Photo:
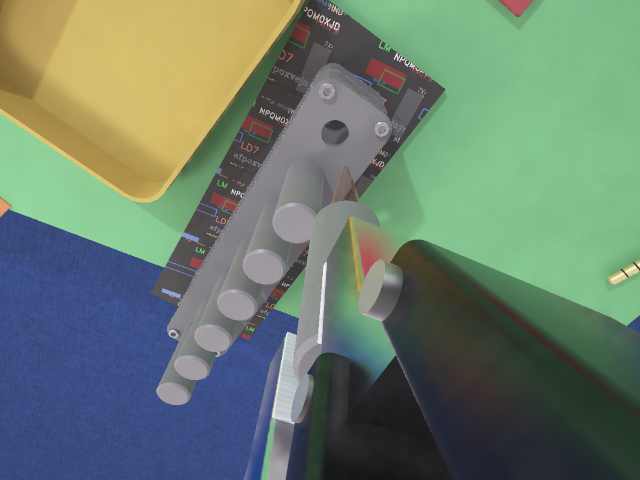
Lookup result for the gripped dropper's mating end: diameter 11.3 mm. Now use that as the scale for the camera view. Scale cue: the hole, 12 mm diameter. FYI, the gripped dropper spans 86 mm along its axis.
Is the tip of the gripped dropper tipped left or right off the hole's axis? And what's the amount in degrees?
0°
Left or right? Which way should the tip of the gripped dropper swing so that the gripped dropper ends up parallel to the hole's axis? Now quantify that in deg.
0°
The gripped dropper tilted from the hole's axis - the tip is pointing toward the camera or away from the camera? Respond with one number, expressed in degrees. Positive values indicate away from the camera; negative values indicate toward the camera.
0
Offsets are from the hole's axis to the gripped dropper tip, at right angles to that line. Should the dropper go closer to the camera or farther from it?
Farther
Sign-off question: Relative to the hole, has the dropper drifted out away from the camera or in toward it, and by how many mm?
In toward the camera, 1 mm
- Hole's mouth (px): (334, 133)
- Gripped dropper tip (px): (345, 169)
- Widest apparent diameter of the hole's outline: 28 px
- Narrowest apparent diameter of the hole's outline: 27 px
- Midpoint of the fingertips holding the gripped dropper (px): (348, 316)
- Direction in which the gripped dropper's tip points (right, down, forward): [0.05, -0.53, 0.85]
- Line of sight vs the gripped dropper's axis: 22°
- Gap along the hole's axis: 44 mm
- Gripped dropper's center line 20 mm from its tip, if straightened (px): (345, 194)
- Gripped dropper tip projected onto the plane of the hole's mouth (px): (345, 131)
